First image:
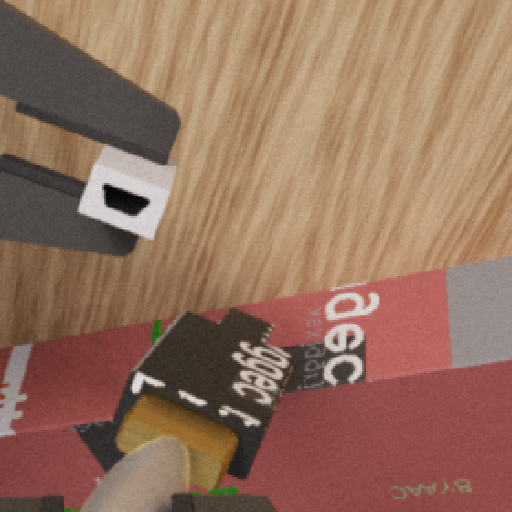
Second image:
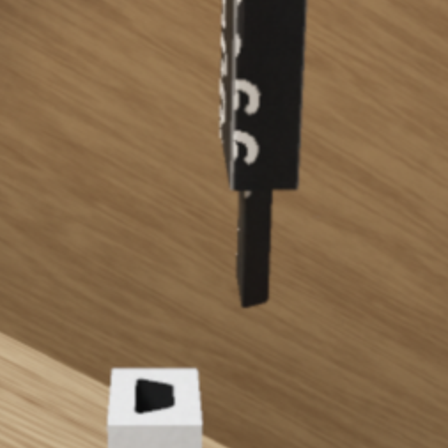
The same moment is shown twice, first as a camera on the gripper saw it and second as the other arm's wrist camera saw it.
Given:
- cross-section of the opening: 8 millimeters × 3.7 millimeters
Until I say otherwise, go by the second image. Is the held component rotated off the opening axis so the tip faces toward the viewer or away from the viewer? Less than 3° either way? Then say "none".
Away
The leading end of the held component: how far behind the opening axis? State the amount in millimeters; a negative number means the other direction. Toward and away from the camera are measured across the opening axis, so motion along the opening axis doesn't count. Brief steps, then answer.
The second image: tip at (252, 292), opening at (154, 395)
The first image: tip at (249, 324), opening at (123, 201)
Let g be the gap along the axis, d the offset away from the second image's camera, and s the offset to the right in the second image
s ≈ 9.9 mm
In the second image it looks 11.4 mm out along the axis: 0.91 g + 0.41 d - 0.02 s = 11.4
In the first image it looks 25.4 mm across the axis (right is positive): 1.0 d - 0.02 s = 25.4
Solving: g = 1.2 mm, d = 25.6 mm
Answer: 25.6
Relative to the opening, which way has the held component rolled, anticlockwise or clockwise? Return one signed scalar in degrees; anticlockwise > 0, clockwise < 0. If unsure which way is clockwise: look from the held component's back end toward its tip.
1
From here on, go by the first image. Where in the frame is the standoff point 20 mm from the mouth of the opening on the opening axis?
(110, 234)
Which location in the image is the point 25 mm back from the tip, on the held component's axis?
(220, 372)
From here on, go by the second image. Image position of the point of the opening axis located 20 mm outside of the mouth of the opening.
(154, 185)
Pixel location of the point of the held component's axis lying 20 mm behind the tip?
(257, 128)
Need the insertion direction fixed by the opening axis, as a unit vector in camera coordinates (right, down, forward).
[0.00, 0.98, 0.20]
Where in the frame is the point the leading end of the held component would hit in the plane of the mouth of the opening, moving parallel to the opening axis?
(252, 303)
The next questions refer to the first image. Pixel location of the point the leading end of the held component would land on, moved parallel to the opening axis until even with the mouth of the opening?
(249, 321)
